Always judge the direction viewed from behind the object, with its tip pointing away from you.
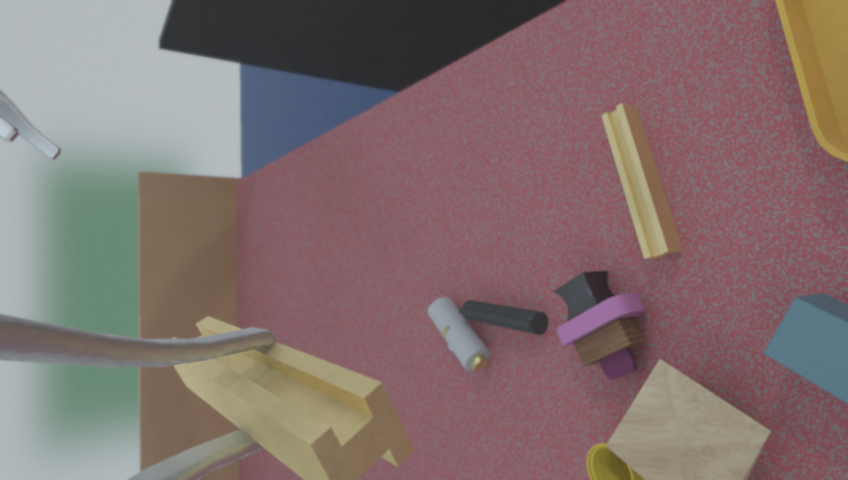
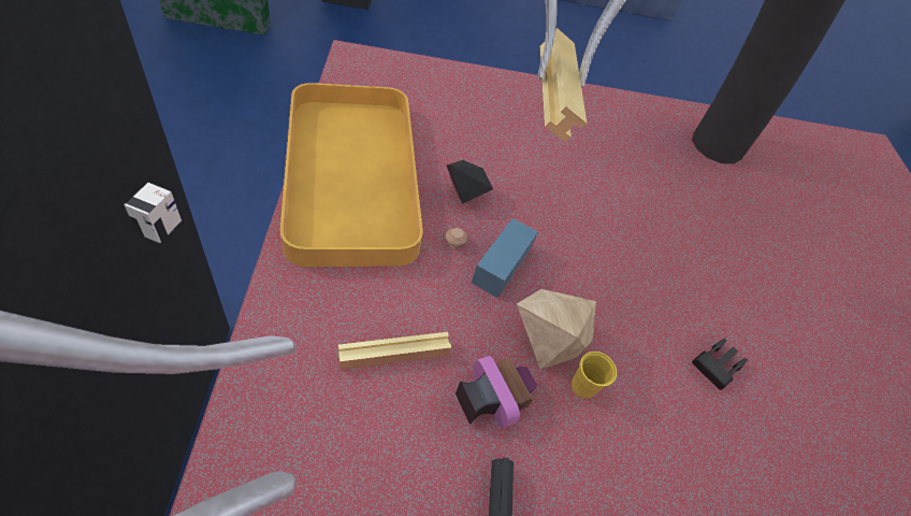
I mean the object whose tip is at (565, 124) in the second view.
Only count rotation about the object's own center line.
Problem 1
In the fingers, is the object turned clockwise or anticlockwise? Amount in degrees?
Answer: Anticlockwise, 28°
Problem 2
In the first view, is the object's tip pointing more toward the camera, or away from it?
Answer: Away
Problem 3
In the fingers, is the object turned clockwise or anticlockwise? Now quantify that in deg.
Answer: Anticlockwise, 28°
